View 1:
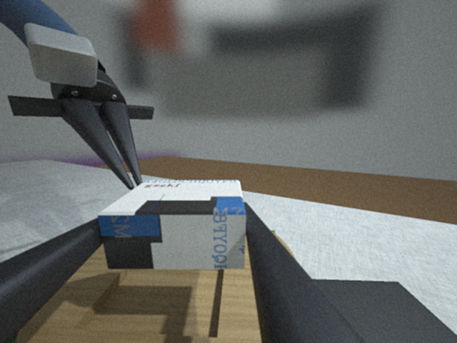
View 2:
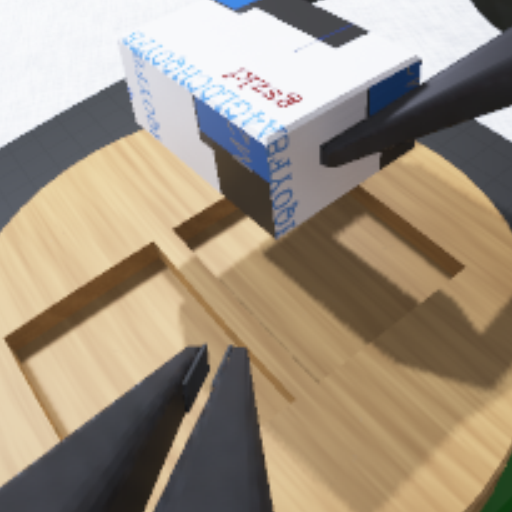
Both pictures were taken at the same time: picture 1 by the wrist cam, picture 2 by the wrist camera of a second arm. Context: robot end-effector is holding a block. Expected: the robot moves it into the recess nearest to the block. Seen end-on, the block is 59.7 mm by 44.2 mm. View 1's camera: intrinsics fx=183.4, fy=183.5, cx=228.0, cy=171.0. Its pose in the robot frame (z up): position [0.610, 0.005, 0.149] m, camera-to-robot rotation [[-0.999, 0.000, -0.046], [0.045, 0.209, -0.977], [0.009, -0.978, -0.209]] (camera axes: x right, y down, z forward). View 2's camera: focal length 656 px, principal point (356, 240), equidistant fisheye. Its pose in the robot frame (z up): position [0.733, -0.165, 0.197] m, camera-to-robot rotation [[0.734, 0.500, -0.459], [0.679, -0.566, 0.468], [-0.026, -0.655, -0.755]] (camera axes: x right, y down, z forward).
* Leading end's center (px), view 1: (187, 240)
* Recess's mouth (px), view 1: (165, 286)
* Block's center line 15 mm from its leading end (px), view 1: (185, 215)
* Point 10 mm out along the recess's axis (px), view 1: (164, 271)
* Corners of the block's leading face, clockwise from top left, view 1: (150, 220), (237, 220), (242, 269), (111, 269)
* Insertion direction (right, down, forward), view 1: [-0.01, 0.98, 0.21]
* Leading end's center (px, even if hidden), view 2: (268, 135)
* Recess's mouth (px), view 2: (312, 247)
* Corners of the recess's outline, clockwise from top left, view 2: (171, 229), (308, 146), (466, 266), (317, 383)
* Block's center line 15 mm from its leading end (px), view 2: (263, 87)
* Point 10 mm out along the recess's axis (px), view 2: (309, 223)
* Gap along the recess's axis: 31 mm
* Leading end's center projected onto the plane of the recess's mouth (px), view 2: (281, 219)
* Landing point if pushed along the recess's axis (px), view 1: (189, 288)
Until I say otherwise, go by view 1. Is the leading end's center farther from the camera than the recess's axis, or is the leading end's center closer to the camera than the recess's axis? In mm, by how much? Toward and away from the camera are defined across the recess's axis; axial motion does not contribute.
5 mm closer
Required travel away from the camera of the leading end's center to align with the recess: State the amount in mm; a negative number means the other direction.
5
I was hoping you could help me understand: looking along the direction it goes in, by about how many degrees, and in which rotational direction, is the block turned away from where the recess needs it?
3° counterclockwise
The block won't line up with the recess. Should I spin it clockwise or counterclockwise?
Spin it 3° clockwise.
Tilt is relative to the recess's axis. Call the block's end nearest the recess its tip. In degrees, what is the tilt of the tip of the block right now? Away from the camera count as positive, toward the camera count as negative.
+2°
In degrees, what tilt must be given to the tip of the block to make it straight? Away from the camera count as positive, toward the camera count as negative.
-2°
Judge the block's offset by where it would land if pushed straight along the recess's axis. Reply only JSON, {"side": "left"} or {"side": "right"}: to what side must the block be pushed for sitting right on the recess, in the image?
{"side": "left"}
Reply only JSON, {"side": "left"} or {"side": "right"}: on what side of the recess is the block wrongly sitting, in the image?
{"side": "right"}
